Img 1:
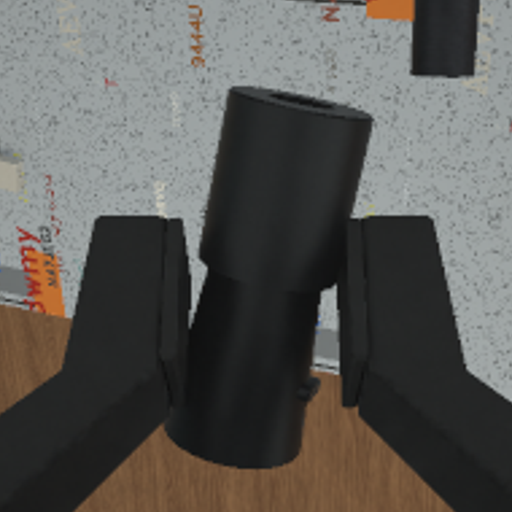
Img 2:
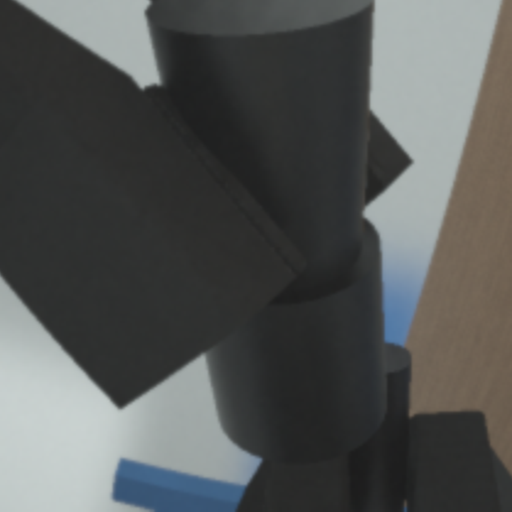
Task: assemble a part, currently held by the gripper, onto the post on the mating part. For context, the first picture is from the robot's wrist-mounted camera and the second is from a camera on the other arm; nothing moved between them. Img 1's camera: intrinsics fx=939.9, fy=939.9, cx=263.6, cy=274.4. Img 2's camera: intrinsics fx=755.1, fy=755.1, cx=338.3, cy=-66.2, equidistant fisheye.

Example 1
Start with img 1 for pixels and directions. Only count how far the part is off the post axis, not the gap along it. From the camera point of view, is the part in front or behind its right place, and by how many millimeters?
In front, 4.8 mm

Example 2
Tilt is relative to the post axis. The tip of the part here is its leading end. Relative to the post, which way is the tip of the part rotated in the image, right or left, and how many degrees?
Right, 11 degrees

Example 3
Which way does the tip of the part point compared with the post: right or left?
Right
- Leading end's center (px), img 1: (301, 101)
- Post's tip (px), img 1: (442, 75)
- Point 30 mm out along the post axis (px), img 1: (426, 320)
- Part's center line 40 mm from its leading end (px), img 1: (236, 417)
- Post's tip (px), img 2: (380, 357)
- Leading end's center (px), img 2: (301, 404)
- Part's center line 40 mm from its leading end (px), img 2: (261, 27)
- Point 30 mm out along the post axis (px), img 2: (384, 116)
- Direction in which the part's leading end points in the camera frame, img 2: [0.06, 0.98, 0.17]
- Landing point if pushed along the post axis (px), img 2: (302, 426)
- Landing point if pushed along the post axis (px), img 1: (302, 75)

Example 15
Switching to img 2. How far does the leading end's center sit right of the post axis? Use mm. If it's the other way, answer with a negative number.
-8.4

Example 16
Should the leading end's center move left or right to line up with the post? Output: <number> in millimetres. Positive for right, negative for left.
+8.4

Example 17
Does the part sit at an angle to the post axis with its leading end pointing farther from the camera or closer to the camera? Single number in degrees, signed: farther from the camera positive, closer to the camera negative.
+10

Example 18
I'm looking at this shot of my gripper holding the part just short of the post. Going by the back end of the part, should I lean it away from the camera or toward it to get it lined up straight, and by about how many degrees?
Away from the camera, 10°
